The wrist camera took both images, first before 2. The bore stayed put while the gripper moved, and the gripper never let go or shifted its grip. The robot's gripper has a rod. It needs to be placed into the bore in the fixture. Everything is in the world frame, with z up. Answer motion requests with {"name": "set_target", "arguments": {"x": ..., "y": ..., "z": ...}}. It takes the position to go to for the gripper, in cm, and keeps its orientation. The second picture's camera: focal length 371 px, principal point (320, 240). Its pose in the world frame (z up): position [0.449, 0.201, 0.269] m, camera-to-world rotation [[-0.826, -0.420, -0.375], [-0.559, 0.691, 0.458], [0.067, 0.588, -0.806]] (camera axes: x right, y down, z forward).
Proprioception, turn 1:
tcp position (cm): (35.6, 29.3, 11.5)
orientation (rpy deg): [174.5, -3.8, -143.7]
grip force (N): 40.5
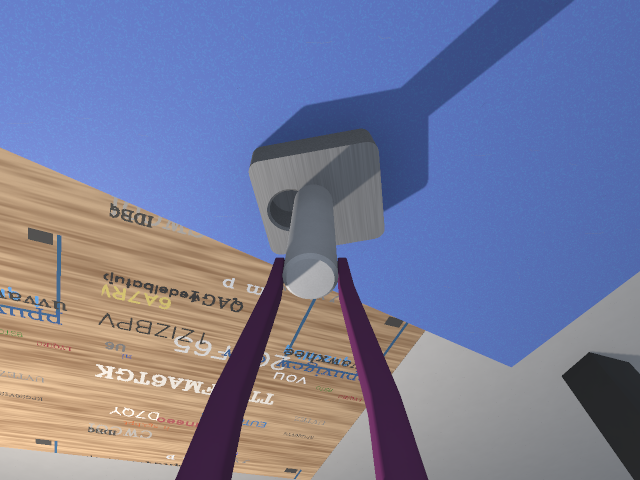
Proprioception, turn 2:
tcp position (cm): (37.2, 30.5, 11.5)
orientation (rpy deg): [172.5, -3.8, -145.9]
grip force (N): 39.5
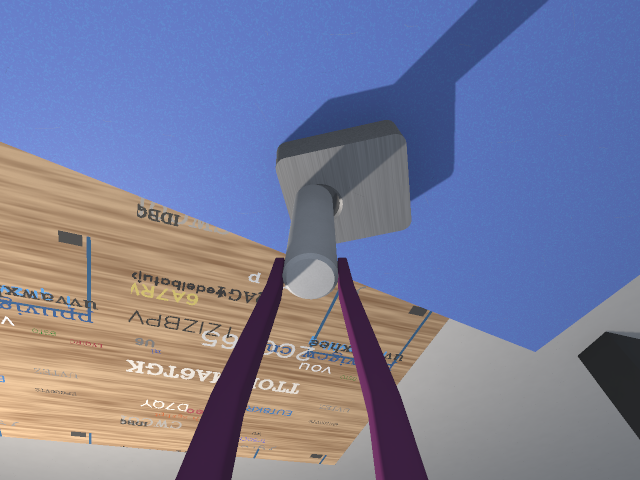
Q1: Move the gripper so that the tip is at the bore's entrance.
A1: {"name": "set_target", "arguments": {"x": 36.6, "y": 30.7, "z": 11.3}}

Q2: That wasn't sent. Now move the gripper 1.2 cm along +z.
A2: {"name": "set_target", "arguments": {"x": 37.2, "y": 30.5, "z": 12.7}}

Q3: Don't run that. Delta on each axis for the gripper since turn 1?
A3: (1.6, 1.2, 0.0)

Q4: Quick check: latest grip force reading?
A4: 39.5 N
